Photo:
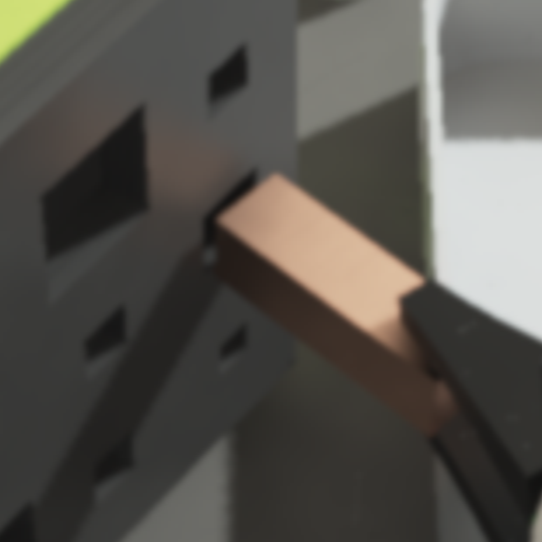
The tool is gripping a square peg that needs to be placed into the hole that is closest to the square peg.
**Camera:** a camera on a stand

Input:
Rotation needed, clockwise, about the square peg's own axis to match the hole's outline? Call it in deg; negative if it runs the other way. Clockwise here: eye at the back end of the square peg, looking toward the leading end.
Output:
-1
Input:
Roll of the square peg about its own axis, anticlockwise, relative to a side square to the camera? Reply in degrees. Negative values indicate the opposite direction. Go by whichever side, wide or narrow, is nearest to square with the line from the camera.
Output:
-34
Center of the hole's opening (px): (230, 220)
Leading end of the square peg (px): (244, 224)
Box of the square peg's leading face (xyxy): [213, 173, 276, 275]
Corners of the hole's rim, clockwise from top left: (202, 217), (257, 164), (257, 223), (204, 275)
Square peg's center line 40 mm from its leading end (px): (402, 341)
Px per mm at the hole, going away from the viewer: 2.2
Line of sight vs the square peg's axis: 65°
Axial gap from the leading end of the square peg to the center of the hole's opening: 3 mm
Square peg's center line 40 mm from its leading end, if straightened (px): (415, 321)
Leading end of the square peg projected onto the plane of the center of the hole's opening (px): (233, 218)
